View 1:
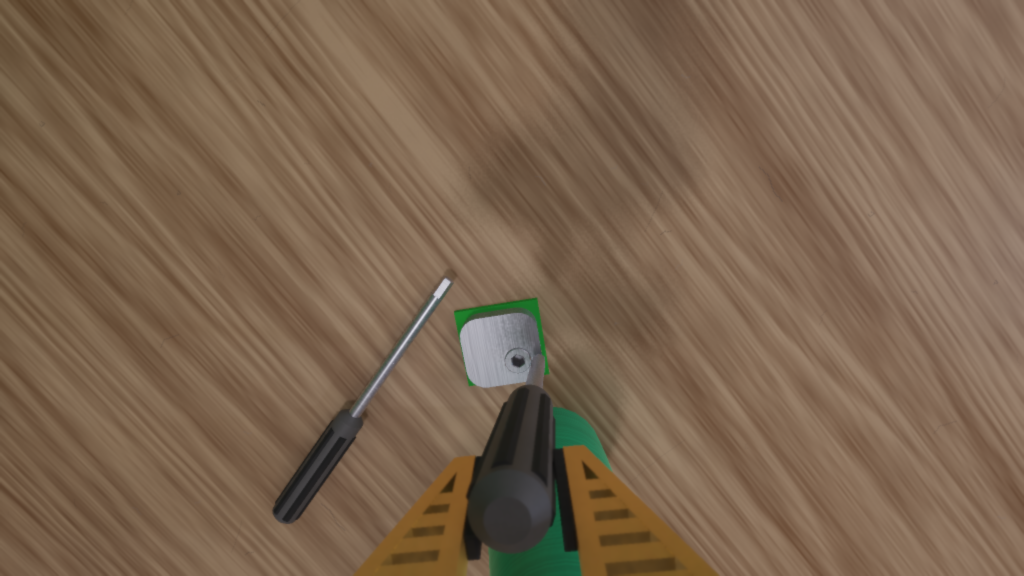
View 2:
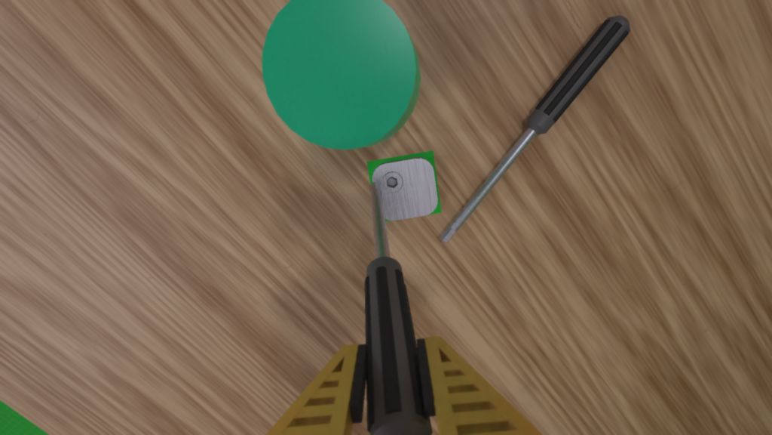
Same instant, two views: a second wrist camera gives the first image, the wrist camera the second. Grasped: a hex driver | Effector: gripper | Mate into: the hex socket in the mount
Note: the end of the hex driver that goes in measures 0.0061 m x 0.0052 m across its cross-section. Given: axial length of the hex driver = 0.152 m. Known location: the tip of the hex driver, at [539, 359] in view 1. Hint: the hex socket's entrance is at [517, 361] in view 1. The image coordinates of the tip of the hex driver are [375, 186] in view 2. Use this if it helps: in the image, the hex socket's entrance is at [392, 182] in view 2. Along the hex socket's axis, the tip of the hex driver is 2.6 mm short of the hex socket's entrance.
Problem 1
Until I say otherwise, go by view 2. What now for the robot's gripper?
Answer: Swing the hex driver's tail end 4° left and 13° up in the image, pivoting on its tip. Twist it 3° counterclockwise, as seen from its tail end. Shift the hex driver 9.8 mm right and 1.9 mm up in the image. Then slide it straight in.
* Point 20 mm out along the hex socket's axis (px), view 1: [517, 379]
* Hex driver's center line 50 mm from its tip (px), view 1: [534, 382]
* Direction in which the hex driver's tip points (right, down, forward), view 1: [0.09, -0.01, 1.00]
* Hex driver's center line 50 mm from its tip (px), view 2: [379, 226]
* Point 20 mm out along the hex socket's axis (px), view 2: [392, 187]
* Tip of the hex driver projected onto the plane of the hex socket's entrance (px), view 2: [375, 185]
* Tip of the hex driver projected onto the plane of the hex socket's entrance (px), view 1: [538, 357]
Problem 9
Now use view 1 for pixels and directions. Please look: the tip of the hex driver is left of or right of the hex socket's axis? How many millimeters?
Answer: Right, 9.9 mm
